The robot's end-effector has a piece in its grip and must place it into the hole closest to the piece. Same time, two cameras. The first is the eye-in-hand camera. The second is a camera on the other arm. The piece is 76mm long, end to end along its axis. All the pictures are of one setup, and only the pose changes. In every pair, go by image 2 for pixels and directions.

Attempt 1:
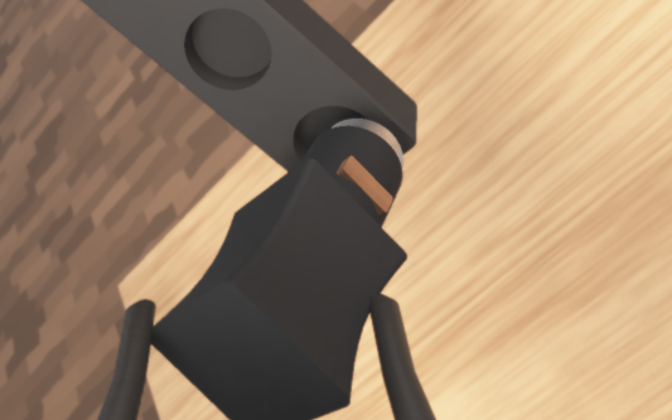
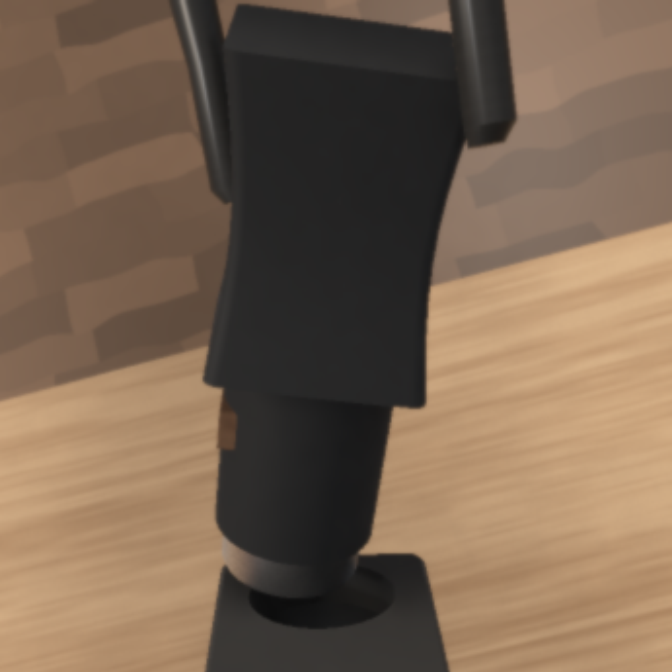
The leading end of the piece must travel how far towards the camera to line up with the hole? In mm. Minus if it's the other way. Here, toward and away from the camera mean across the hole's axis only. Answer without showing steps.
5.9

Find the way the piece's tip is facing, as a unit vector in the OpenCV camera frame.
[-0.13, 0.81, 0.58]

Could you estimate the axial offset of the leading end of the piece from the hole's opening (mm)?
3.4 mm

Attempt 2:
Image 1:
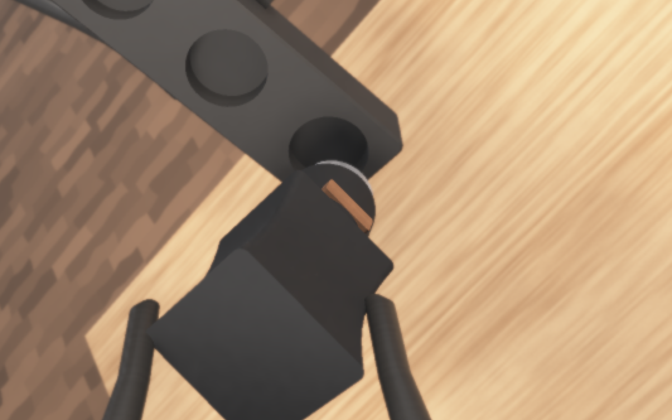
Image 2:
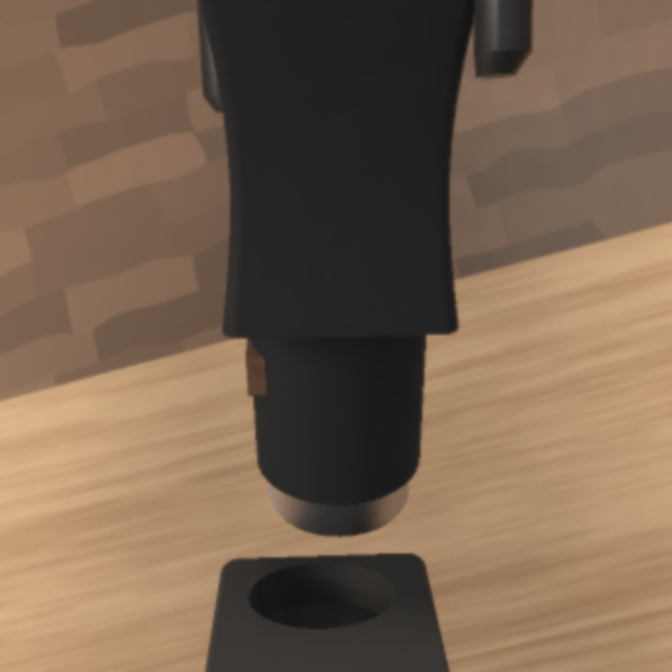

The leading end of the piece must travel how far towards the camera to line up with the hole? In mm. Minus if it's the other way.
5.3

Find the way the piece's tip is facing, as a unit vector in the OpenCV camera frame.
[0.00, 0.74, 0.67]

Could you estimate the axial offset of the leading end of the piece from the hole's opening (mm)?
14.3 mm

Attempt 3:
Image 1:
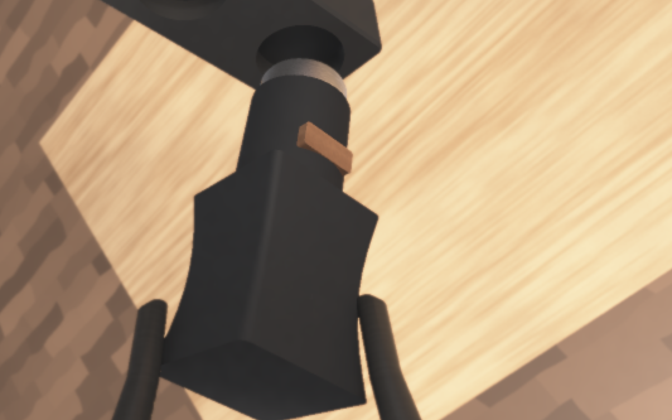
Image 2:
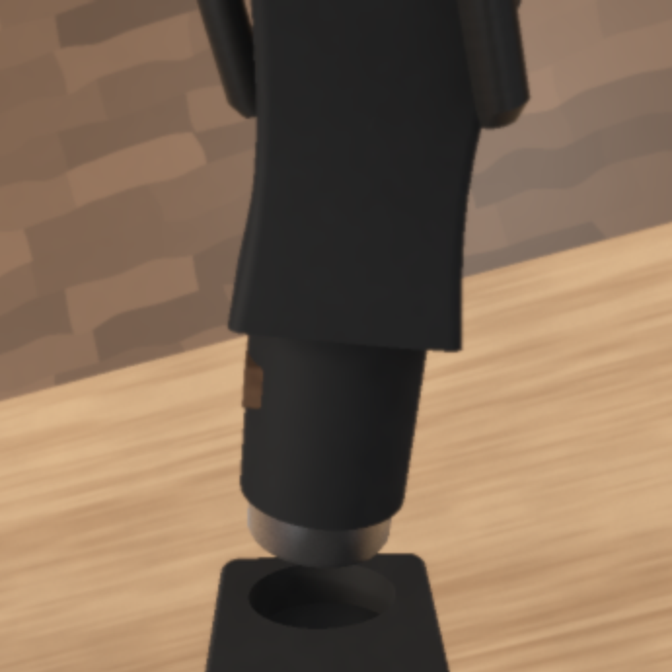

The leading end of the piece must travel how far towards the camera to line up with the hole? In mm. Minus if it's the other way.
0.1

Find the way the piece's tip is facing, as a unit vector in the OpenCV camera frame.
[-0.10, 0.83, 0.55]

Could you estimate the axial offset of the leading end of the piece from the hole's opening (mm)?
10.5 mm

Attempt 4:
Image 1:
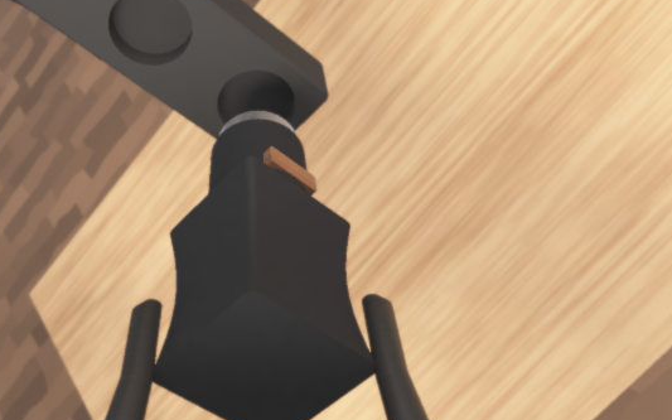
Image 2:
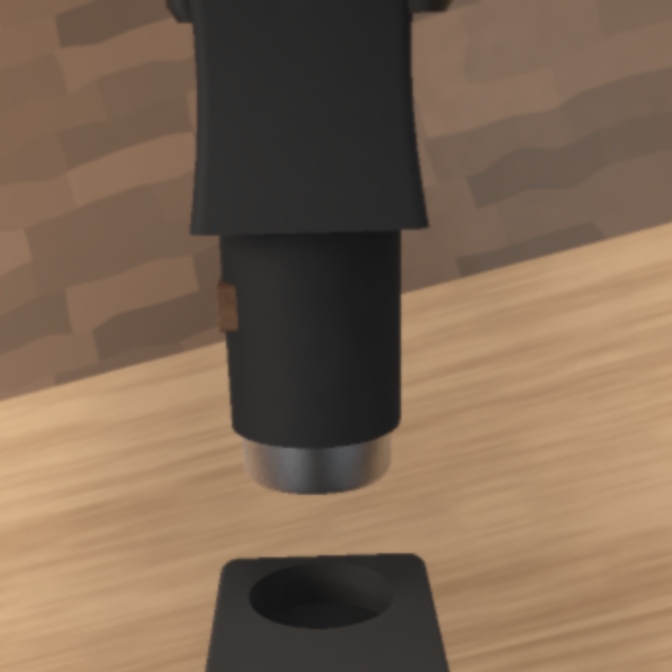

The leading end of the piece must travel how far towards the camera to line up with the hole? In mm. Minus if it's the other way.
0.0

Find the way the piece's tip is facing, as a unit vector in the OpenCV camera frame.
[0.02, 0.90, 0.44]

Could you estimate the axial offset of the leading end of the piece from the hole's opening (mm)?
20.6 mm
